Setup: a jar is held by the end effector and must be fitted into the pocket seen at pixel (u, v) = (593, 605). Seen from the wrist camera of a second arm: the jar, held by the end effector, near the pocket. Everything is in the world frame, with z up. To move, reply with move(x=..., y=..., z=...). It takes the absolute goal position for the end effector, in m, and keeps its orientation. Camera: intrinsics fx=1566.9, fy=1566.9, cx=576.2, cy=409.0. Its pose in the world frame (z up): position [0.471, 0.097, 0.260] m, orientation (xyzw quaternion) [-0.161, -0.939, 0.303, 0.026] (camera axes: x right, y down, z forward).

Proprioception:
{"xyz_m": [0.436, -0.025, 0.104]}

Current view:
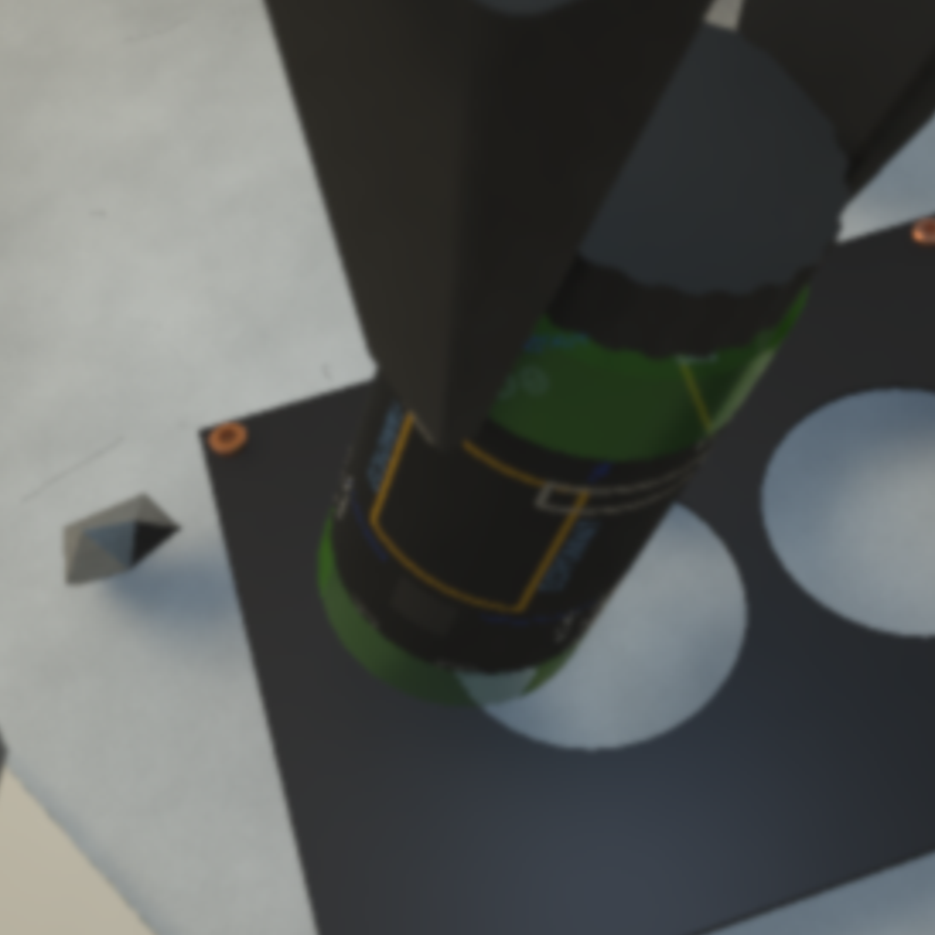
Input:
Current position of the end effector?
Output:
[0.436, -0.025, 0.104]
